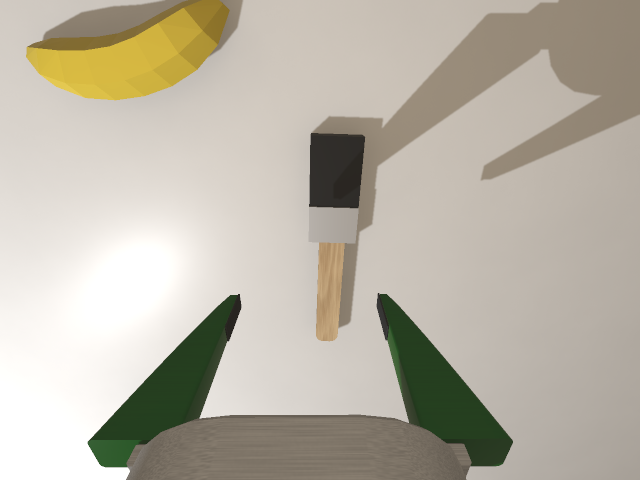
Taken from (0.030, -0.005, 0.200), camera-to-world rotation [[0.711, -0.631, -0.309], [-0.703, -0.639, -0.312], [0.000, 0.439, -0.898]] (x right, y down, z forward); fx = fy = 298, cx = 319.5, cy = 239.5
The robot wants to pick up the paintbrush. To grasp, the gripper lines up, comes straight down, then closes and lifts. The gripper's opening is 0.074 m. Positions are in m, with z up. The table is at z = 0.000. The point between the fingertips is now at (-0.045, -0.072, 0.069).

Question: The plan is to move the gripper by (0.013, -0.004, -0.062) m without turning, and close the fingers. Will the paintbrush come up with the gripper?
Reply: Yes

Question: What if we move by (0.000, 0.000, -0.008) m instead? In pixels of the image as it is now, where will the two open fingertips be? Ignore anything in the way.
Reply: (244, 291) and (374, 290)

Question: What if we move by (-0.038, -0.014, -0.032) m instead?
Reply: (233, 314) and (340, 313)
